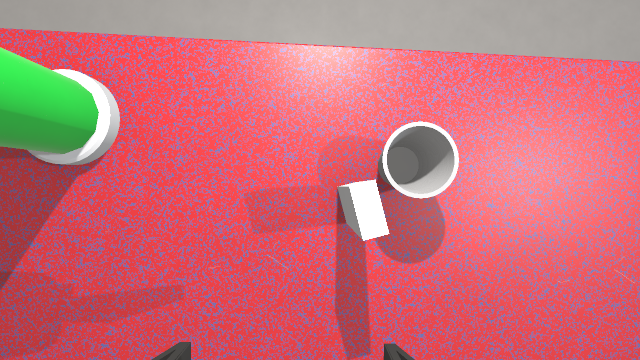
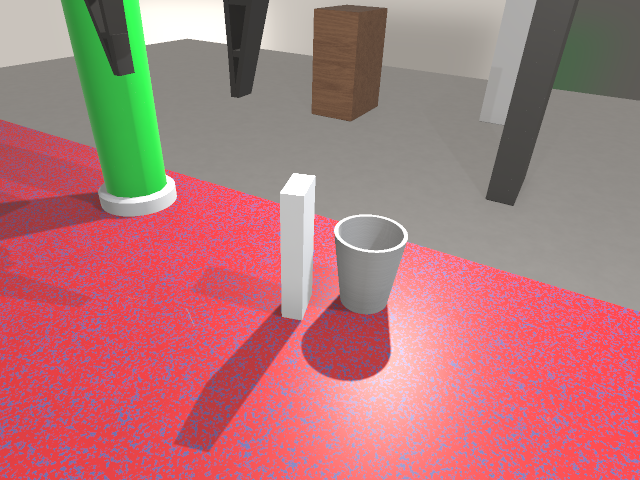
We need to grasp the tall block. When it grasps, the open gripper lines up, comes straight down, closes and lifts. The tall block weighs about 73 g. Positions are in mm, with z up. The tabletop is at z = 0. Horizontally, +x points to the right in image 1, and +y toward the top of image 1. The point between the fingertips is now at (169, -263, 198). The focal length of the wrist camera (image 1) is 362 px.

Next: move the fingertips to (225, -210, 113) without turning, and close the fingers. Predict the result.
It's held firmly, and lifts cleanly.
